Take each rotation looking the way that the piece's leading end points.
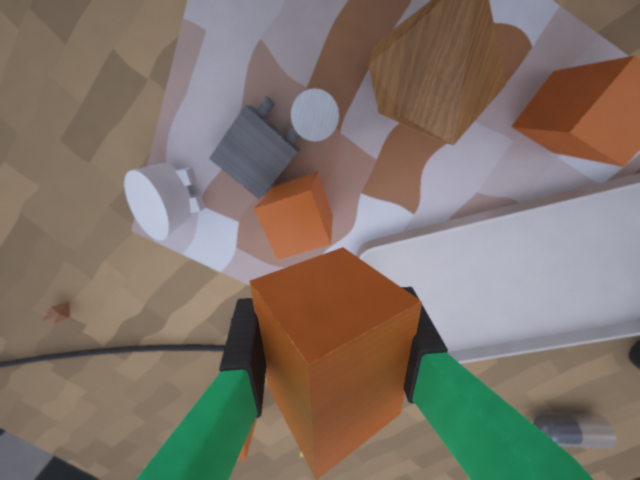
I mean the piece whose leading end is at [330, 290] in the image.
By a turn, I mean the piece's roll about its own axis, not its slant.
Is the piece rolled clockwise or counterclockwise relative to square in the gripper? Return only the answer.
Clockwise
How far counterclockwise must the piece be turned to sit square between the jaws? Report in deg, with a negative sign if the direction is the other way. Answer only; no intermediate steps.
28
